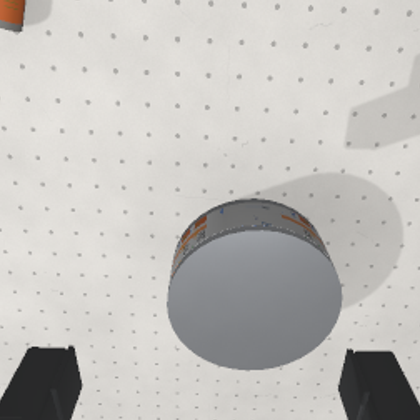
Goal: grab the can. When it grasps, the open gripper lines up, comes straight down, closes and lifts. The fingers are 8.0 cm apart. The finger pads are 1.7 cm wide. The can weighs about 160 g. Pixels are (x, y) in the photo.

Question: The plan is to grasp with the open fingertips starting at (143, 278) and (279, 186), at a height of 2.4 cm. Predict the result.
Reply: A finger catches its edge, and pushes it aside.
